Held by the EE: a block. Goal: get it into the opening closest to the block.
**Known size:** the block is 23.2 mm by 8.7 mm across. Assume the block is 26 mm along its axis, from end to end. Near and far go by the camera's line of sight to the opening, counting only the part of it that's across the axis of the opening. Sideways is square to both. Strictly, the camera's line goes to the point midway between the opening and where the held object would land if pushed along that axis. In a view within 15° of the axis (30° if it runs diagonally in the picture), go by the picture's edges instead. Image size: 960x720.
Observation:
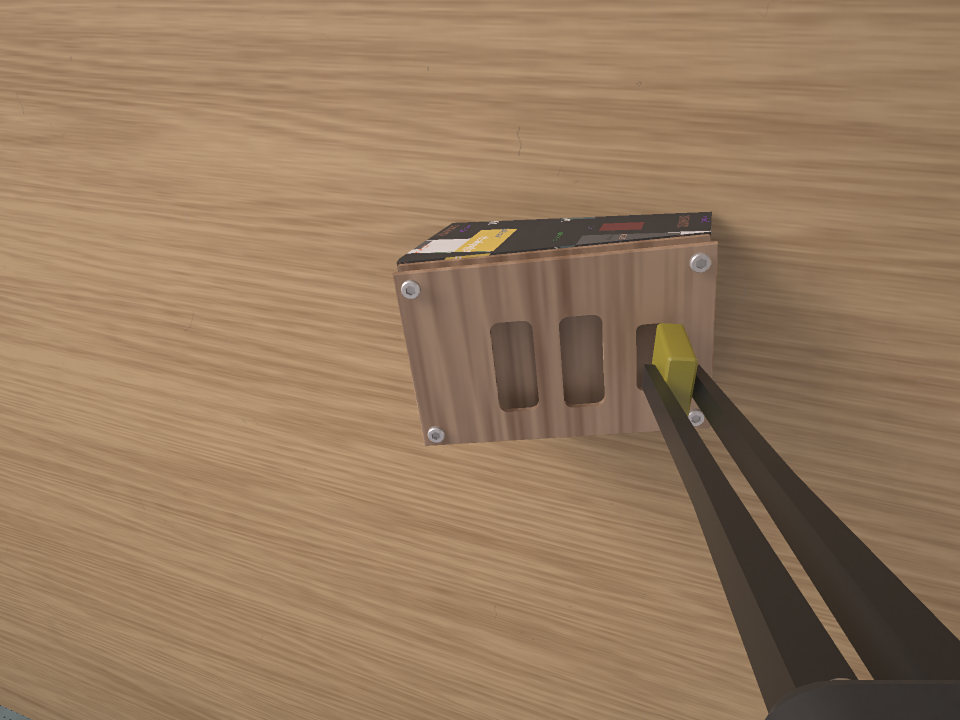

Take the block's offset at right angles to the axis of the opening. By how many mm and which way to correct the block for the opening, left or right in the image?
4.6 mm left
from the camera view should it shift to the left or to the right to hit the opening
to the left
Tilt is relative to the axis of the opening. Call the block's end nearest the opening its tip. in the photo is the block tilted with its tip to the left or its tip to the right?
right
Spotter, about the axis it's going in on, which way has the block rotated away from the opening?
Clockwise
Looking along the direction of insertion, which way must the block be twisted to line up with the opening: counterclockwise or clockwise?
counterclockwise
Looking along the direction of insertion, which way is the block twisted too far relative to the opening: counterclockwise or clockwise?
clockwise
